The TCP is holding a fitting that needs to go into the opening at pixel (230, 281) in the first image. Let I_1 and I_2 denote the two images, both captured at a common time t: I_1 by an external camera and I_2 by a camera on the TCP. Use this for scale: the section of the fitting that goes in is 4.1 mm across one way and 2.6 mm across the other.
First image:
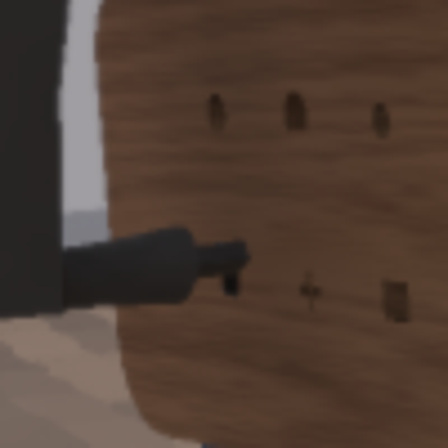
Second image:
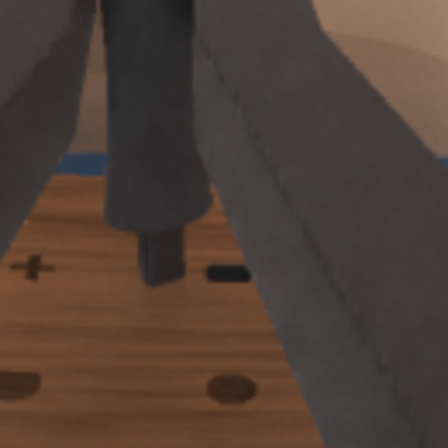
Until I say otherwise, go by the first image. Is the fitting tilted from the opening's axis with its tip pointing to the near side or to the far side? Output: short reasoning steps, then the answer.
If it were straight, the fitting would be seen about 64° from end-on
It's seen about 62° from end-on
Its rear end leans 64 - 62 = 2° to the near side, so its tip points to the far side
Answer: Far side

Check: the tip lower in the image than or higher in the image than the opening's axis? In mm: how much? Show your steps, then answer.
Tip at (240, 256), opening at (230, 281)
Gap along the axis ≈ 1.6 mm
Pushed straight in, it lands at (253, 255)
Its miss has a component of 23.5 px toward the top of the picture
Scale that way ≈ 9.53 px/mm
Offset = 23.5 / 9.53 = 2.5 mm
Answer: Higher, 2.5 mm

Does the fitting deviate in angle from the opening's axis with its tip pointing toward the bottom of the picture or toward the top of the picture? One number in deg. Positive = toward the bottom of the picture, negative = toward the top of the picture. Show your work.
Tip at (240, 256)
10 mm back along its center line: (156, 267)
If it were straight, that would be at (154, 266)
The difference has a component of 0.7 px toward the bottom of the picture
At about 9.67 px/mm, that's 0.7 / 9.67 = 0.1 mm
Its rear end leans asin(0.1 / 10) = 1° that way, so its tip points toward the top of the picture
Answer: -1

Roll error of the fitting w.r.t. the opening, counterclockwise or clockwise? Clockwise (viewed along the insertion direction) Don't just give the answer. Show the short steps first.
Across its tip, its midline runs from (236, 245) to (244, 268)
Matched to the opening, that would run from (239, 244) to (241, 269)
So it's rolled about 28° counterclockwise
Answer: Counterclockwise

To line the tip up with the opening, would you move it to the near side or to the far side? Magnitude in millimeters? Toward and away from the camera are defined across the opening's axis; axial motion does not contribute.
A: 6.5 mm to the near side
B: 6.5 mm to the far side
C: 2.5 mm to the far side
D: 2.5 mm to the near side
B

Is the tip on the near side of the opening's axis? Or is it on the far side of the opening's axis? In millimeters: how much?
Near side, 6.5 mm
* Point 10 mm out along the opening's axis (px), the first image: (145, 291)
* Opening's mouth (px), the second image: (228, 273)
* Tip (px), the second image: (162, 276)
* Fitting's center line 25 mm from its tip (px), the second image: (149, 37)
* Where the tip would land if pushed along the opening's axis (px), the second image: (162, 290)

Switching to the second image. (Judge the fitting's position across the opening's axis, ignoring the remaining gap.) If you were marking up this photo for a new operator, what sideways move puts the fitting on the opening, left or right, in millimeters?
Right, 6.2 mm

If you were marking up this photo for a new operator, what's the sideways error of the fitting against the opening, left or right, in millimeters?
Left, 6.2 mm

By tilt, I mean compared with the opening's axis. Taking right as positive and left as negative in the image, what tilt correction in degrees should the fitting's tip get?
-3°
